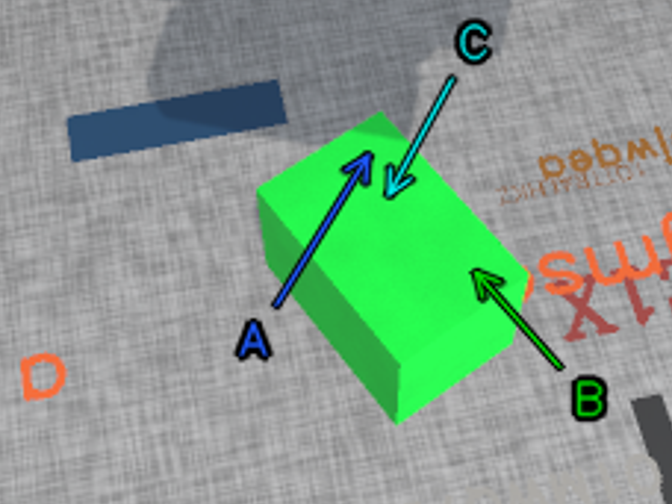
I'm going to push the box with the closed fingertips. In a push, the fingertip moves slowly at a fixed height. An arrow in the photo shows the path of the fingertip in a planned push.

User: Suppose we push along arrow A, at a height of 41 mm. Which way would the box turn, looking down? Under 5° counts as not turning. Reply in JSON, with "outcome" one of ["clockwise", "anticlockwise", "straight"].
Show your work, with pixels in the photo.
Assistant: The push goes from (276, 305) to (367, 156).
In the photo, it goes mostly up.
The center of mass is at (388, 269). Projected to the push's height, it's at (389, 238).
The push's line passes left of the center of mass.
Pushing up, left of the center of mass, turns it clockwise.
Answer: {"outcome": "clockwise"}
